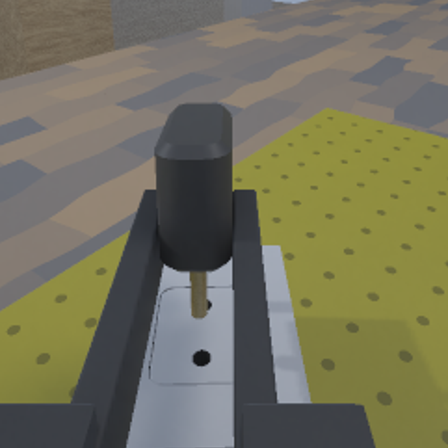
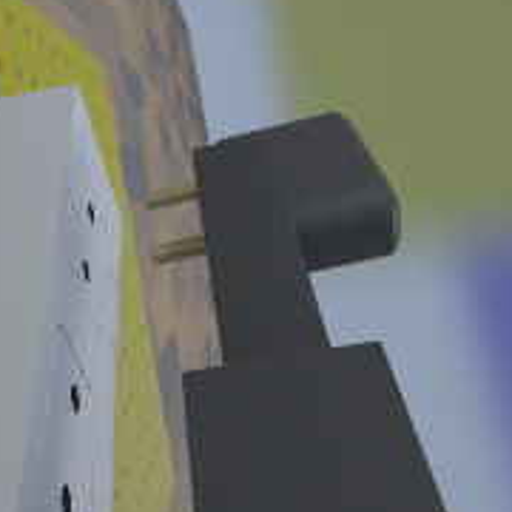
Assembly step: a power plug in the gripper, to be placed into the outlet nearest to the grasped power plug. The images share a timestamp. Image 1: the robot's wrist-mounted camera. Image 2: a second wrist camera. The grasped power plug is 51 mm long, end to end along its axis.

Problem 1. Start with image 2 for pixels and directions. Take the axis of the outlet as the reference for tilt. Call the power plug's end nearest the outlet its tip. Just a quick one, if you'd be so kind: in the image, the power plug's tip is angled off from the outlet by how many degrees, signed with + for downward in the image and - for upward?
+3.7°

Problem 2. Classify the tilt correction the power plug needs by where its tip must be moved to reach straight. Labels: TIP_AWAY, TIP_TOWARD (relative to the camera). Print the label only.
TIP_AWAY
